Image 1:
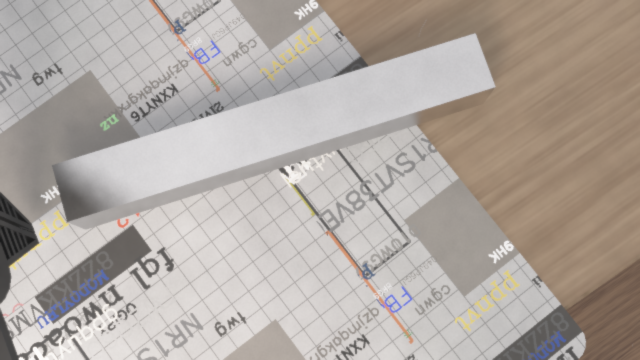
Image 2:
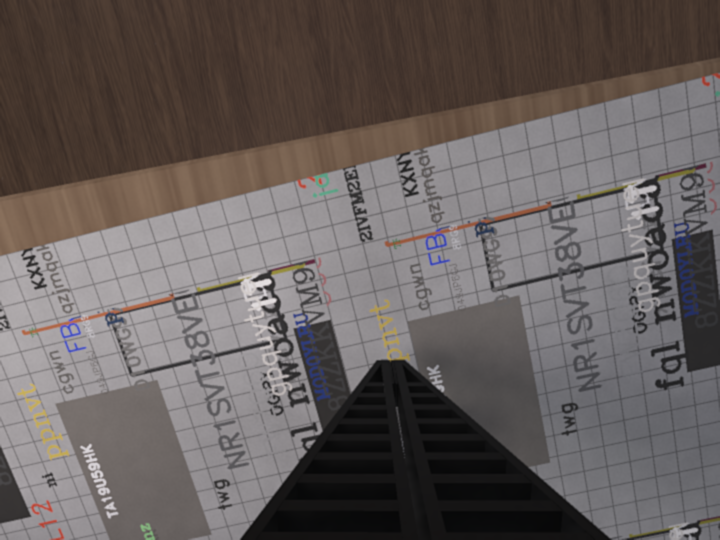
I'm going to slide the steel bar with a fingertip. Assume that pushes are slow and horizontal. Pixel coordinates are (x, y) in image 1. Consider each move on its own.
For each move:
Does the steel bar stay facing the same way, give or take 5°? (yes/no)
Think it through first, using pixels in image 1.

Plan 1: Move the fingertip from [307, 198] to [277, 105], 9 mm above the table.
Center of mass: [277, 133]
Looking along the push, its line passes 5 mm right of the center of mass.
Pushing on the right turns it counterclockwise.
Answer: no

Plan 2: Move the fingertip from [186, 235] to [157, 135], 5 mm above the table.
Center of mass: [277, 133]
Looking along the push, its line passes 58 mm left of the center of mass.
Pushing on the left turns it clockwise.
Answer: no

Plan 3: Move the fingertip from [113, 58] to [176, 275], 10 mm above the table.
Center of mass: [277, 133]
Looking along the push, its line passes 67 mm right of the center of mass.
Pushing on the right turns it counterclockwise.
Answer: no

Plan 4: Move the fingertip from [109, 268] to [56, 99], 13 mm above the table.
Center of mass: [277, 133]
Looking along the push, its line passes 98 mm left of the center of mass.
Pushing on the left turns it clockwise.
Answer: no

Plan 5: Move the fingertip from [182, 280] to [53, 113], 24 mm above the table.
Center of mass: [277, 133]
Looking along the push, its line passes 79 mm left of the center of mass.
Pushing on the left turns it clockwise.
Answer: no

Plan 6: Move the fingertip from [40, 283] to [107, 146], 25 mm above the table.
Center of mass: [277, 133]
Looking along the push, its line passes 70 mm left of the center of mass.
Pushing on the left turns it clockwise.
Answer: no

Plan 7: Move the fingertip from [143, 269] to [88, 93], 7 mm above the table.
Center of mass: [277, 133]
Looking along the push, its line passes 83 mm left of the center of mass.
Pushing on the left turns it clockwise.
Answer: no
